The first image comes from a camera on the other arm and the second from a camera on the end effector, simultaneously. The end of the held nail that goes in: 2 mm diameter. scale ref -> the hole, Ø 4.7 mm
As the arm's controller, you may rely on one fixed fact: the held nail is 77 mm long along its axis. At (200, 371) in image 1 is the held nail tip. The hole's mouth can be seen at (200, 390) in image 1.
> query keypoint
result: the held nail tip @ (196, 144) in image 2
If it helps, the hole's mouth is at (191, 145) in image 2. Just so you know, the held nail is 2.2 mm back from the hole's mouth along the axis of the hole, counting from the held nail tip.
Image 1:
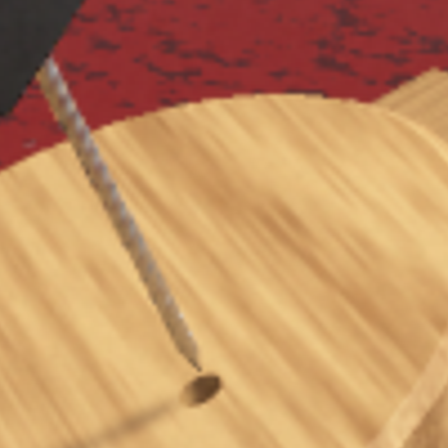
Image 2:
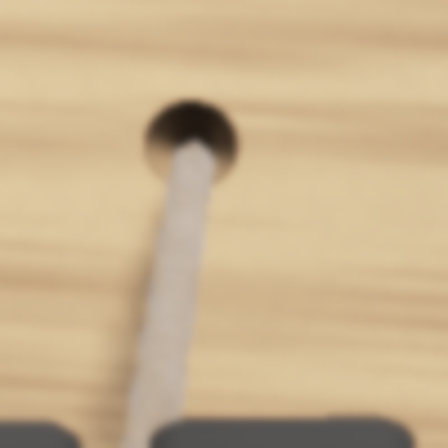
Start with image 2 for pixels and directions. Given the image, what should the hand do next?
It's lined up and straight, so push it straight in.
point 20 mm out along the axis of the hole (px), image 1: (120, 234)
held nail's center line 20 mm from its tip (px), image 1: (118, 213)
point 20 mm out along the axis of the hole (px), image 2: (167, 305)
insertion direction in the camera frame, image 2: [0.00, -0.14, 0.99]
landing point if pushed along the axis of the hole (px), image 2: (198, 129)
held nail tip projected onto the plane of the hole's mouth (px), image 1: (208, 387)
